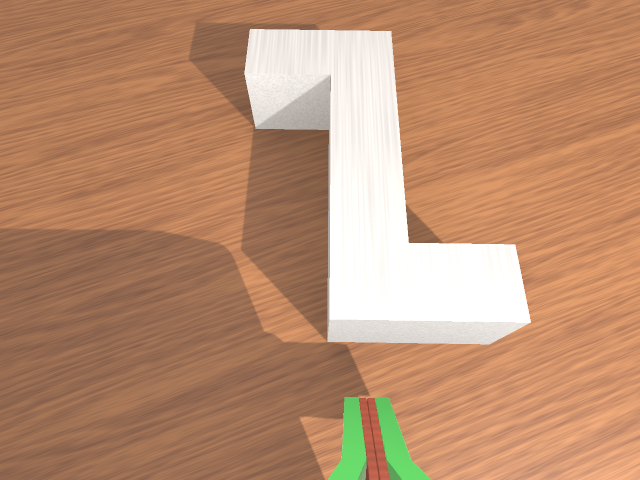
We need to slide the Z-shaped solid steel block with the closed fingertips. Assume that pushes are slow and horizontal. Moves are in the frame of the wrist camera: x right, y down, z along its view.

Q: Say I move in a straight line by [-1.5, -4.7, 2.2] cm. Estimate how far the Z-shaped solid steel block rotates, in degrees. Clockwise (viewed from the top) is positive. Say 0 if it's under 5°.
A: 8
